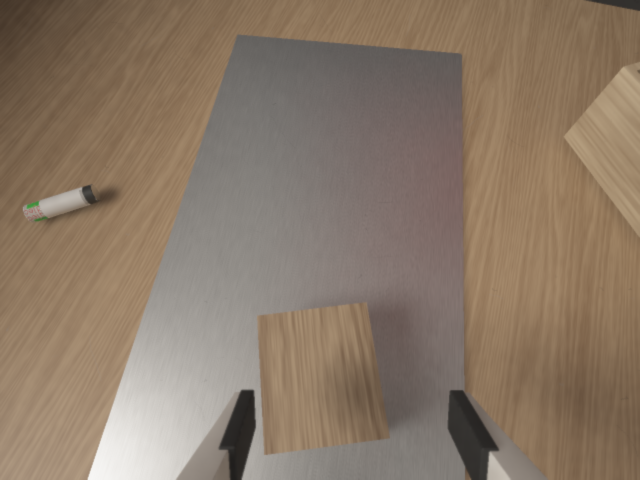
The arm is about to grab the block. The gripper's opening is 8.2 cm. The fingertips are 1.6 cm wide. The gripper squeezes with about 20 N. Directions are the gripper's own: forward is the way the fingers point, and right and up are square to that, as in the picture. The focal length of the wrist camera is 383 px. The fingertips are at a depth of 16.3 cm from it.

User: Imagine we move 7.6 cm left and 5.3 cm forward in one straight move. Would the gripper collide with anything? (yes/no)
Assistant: yes

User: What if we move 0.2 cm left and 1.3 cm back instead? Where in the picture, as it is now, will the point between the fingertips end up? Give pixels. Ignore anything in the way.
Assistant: (347, 428)

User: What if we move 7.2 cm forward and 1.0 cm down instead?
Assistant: (343, 352)

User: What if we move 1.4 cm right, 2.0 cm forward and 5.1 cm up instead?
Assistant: (381, 281)

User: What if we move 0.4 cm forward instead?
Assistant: (350, 403)
